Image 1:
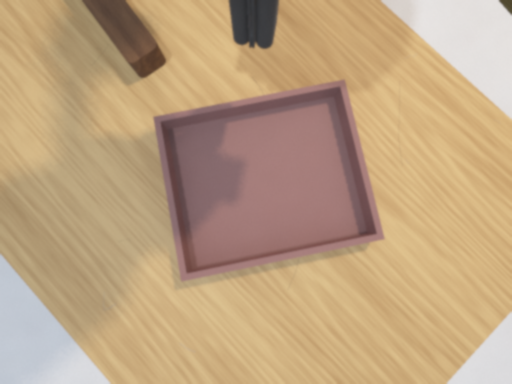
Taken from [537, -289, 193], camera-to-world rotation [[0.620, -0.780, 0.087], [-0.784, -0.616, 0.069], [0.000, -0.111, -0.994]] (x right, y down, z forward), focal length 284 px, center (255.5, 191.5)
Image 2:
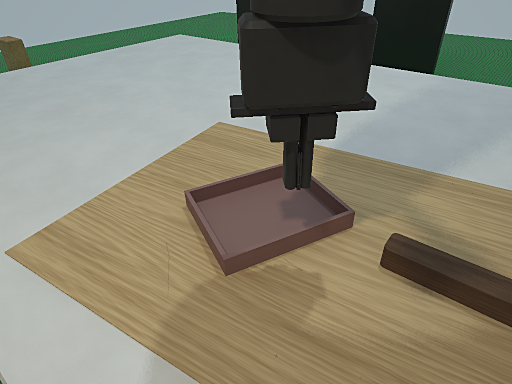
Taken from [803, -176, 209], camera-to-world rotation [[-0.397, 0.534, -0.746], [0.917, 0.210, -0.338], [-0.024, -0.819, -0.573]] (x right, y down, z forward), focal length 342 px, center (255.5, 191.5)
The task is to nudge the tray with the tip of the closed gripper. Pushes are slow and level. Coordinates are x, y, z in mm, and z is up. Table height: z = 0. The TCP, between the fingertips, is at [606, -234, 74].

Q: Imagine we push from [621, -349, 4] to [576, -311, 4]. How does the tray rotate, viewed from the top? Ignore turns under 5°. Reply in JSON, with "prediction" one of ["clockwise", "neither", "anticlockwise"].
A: {"prediction": "clockwise"}
